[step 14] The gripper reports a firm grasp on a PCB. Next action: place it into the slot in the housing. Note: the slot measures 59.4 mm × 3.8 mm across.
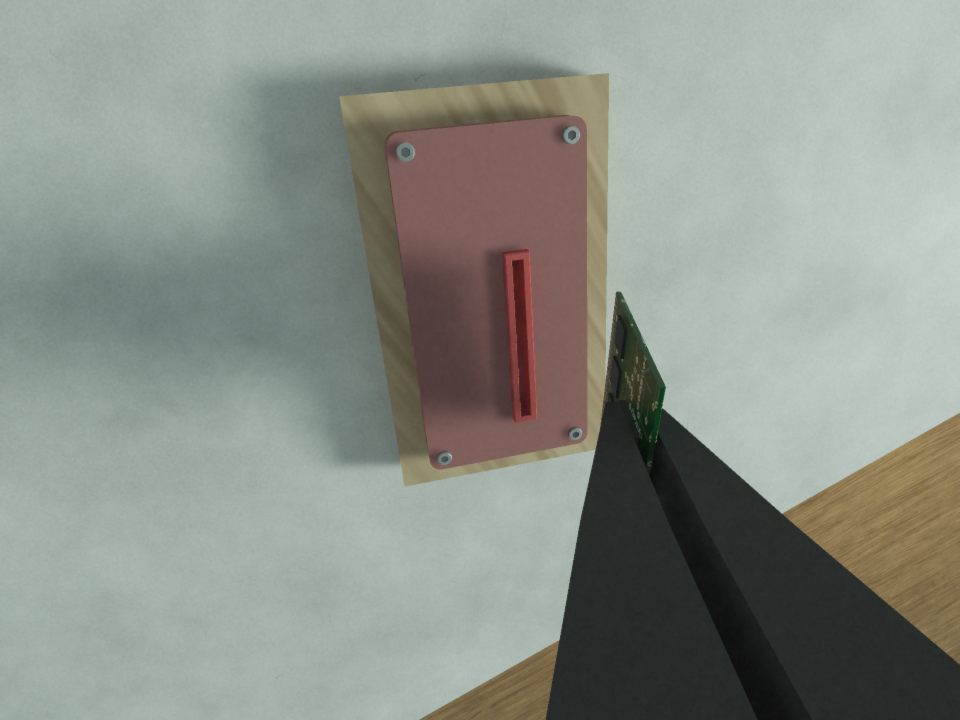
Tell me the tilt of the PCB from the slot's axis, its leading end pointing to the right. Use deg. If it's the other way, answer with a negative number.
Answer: 12
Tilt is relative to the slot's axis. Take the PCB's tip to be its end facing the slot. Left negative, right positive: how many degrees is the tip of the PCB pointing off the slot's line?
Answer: 12°
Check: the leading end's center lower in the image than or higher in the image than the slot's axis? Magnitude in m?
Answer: Lower, 0.005 m
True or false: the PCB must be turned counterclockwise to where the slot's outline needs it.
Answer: True
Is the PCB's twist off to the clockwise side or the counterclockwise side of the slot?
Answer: clockwise
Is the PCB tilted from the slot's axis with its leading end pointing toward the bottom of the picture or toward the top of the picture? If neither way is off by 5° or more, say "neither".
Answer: Up
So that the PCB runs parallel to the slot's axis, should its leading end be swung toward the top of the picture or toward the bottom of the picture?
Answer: Down
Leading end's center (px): (609, 368)
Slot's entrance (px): (522, 342)
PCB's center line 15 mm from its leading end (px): (617, 394)
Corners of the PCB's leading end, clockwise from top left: (615, 293), (620, 293), (603, 433), (599, 433)
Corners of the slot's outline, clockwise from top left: (512, 260), (523, 259), (530, 415), (521, 416)
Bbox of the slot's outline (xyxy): [512, 259, 530, 416]
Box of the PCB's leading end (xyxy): [599, 293, 620, 433]
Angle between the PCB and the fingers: 7°
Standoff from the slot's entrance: 0.017 m
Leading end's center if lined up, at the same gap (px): (535, 361)
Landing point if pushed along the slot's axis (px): (590, 349)
